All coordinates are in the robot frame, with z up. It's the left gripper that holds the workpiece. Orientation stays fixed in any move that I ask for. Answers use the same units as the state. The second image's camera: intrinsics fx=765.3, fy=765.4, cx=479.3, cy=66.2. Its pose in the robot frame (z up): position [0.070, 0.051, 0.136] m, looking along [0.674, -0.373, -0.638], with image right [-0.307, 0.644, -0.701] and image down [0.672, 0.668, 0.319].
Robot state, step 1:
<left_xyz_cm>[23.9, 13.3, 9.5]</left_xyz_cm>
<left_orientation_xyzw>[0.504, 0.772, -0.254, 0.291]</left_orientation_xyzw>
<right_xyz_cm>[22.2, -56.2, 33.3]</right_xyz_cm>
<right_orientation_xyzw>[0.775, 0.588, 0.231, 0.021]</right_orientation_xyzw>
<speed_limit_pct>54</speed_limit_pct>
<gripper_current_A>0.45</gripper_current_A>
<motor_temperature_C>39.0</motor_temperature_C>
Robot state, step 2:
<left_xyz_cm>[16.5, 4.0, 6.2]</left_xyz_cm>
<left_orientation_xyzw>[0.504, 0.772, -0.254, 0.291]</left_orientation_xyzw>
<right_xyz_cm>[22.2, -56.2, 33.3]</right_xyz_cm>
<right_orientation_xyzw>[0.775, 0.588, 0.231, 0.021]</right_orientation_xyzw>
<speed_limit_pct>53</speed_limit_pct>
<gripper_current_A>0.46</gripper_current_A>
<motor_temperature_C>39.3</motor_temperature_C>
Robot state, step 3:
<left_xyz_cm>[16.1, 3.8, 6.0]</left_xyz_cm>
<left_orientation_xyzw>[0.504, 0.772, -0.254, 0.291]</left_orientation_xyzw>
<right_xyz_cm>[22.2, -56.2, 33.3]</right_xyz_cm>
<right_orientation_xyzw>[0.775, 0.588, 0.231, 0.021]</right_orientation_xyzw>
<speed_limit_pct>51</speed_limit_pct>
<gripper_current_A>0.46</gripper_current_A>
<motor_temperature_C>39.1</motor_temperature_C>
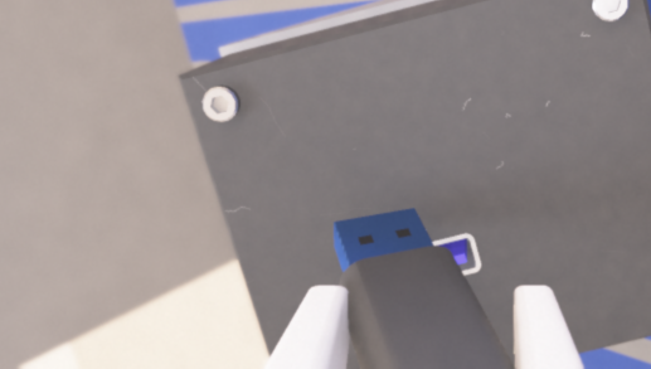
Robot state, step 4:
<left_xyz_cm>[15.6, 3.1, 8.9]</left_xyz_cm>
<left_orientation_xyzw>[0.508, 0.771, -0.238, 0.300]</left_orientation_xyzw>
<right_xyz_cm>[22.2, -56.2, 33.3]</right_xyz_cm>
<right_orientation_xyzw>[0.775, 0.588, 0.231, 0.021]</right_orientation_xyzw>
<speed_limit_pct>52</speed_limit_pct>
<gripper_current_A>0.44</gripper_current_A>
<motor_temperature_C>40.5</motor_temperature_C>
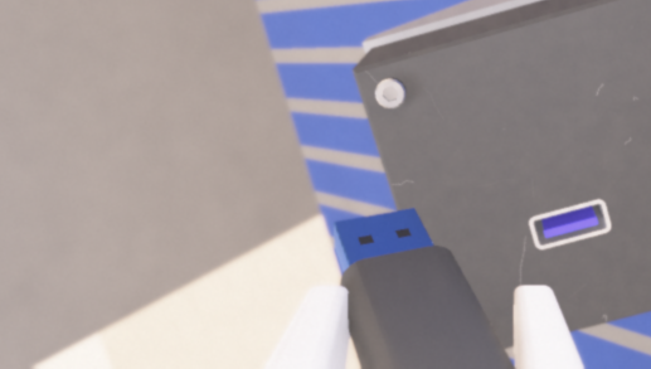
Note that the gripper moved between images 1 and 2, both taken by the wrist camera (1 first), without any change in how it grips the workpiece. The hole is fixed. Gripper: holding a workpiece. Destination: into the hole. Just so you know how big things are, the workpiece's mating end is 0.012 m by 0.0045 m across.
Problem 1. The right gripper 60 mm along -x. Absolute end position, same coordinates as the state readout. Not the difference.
[16.2, -56.2, 33.3]
